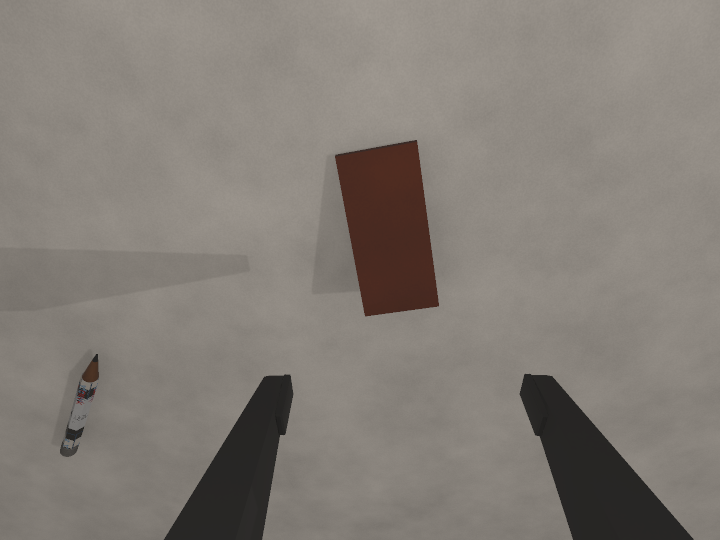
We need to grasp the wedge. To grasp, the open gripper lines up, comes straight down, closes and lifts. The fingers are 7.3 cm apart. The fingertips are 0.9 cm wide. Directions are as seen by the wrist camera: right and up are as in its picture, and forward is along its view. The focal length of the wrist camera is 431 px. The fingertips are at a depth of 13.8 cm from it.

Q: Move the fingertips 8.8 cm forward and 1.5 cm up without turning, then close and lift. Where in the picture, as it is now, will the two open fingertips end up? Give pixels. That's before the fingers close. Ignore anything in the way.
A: (317, 311) and (457, 311)

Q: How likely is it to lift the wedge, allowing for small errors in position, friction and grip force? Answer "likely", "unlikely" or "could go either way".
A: unlikely
